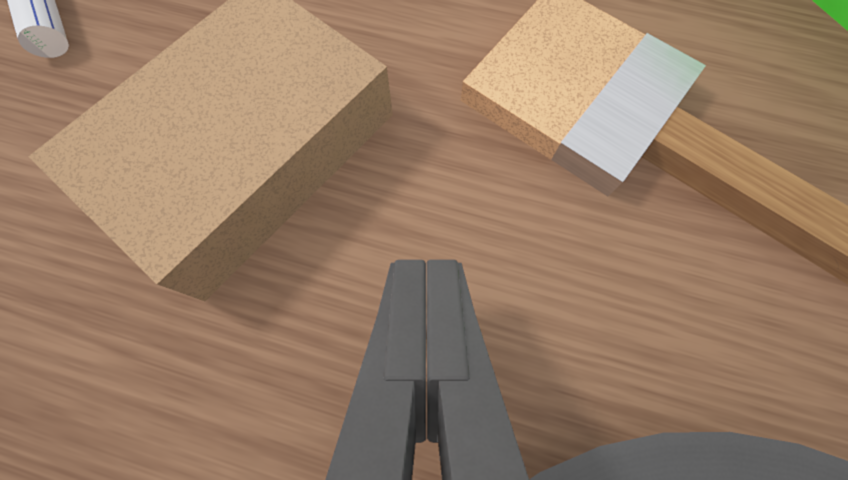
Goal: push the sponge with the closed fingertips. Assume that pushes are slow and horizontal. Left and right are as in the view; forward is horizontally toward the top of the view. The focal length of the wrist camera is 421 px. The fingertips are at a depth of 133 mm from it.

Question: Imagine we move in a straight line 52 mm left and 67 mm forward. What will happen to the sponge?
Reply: It slides, and turns counterclockwise by about 25° (seen from above).
